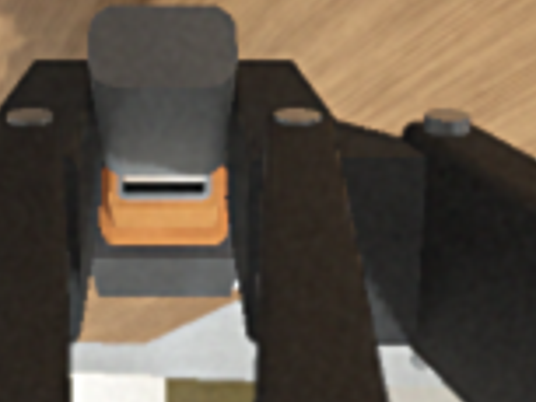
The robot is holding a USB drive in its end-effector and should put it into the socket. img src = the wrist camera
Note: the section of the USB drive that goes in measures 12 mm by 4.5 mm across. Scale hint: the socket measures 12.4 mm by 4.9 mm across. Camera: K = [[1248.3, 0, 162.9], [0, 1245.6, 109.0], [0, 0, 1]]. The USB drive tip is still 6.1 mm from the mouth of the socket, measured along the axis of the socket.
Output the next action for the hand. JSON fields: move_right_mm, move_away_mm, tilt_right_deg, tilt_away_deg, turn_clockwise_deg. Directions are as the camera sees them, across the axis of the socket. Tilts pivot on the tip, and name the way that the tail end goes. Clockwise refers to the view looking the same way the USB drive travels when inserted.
{"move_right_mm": 0.0, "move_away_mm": 0.1, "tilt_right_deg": 0, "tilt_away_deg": 0, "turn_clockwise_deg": 0}
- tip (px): [164, 167]
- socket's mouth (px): [164, 178]
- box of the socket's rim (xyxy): [123, 162, 205, 193]
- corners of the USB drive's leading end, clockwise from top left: [123, 153], [204, 153], [204, 182], [123, 182]
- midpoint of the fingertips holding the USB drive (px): [163, 132]
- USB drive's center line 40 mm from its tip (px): [162, 72]
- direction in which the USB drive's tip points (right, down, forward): [0.00, 0.32, 0.95]
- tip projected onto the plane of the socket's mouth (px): [164, 178]
